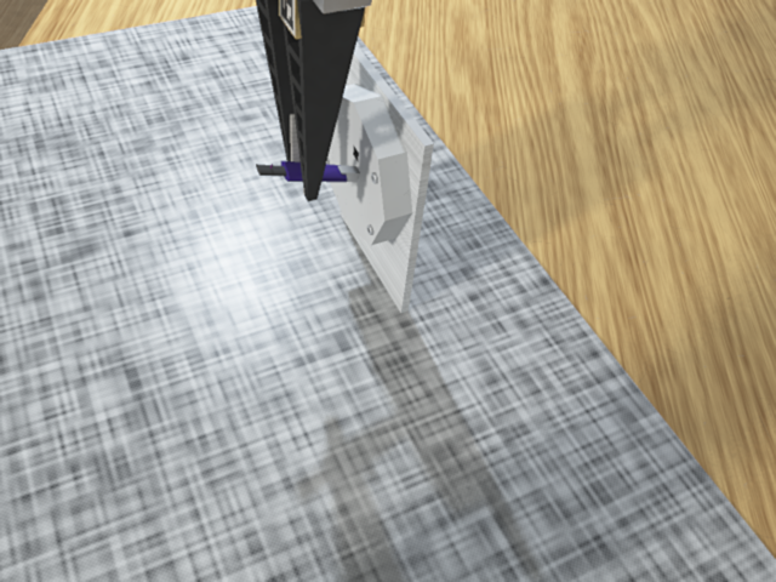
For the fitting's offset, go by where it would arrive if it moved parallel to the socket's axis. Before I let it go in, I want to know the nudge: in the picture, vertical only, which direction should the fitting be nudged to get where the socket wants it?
Up

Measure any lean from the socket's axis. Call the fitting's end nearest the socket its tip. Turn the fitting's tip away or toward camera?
toward

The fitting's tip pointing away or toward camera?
away

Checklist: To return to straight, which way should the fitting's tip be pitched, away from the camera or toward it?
The tip should be pitched 7° toward the camera.

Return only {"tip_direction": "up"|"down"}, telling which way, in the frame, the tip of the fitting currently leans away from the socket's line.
{"tip_direction": "down"}
